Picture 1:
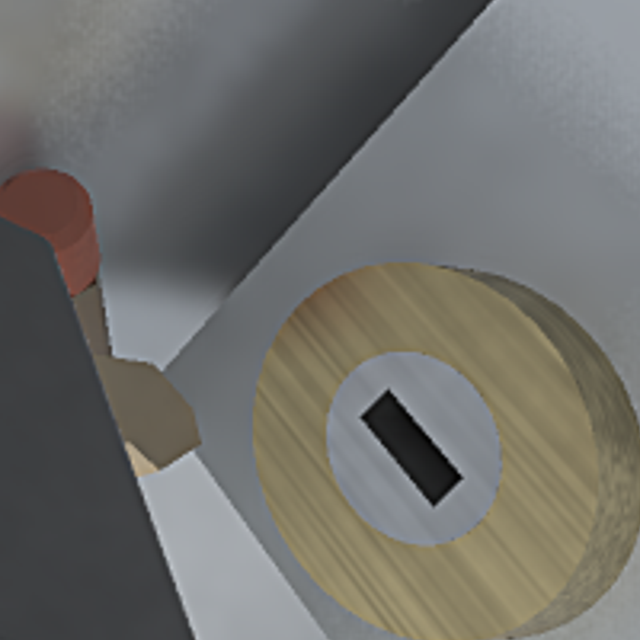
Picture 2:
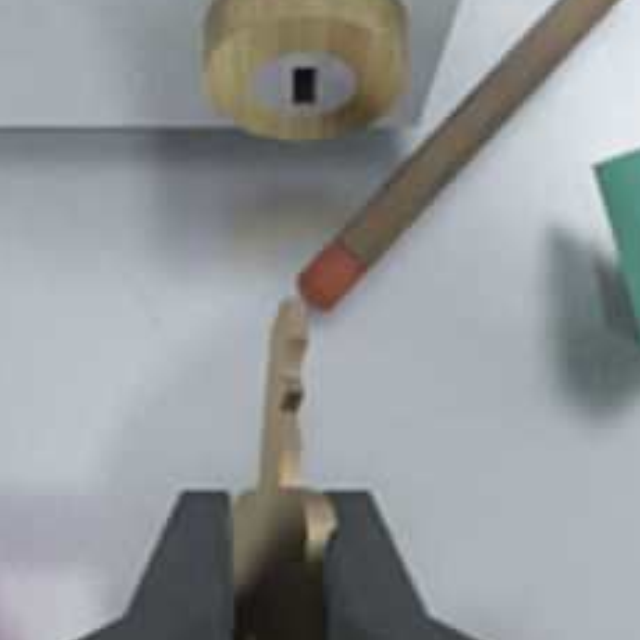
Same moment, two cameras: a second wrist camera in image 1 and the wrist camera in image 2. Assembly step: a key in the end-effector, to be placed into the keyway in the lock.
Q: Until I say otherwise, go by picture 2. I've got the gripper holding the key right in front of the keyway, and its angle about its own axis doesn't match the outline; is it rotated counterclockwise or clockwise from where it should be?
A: It's rotated 25° clockwise from where it should be.

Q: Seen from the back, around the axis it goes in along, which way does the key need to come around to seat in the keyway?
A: Counterclockwise

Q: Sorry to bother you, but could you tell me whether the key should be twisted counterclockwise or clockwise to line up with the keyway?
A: Counterclockwise

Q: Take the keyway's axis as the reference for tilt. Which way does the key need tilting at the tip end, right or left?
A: Left

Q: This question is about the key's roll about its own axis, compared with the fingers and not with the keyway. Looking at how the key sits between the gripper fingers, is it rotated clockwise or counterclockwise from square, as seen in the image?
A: Clockwise

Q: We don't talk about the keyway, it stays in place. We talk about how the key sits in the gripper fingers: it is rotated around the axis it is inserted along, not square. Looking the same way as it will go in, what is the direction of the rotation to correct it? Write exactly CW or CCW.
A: CCW

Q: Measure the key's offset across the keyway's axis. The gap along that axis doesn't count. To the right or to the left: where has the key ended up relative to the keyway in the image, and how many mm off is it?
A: To the left, 1.5 mm

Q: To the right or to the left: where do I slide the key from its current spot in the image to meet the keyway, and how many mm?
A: To the right, 1.5 mm
